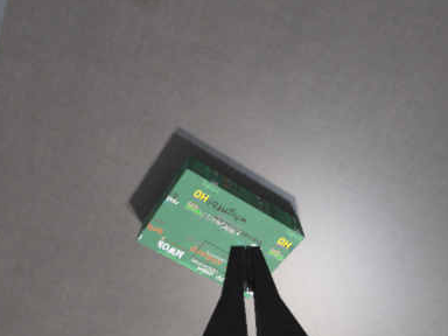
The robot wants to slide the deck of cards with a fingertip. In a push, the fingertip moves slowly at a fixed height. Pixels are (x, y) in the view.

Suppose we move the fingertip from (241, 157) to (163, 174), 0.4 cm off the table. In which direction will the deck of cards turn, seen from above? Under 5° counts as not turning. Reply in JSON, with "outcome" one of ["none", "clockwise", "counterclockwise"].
{"outcome": "counterclockwise"}
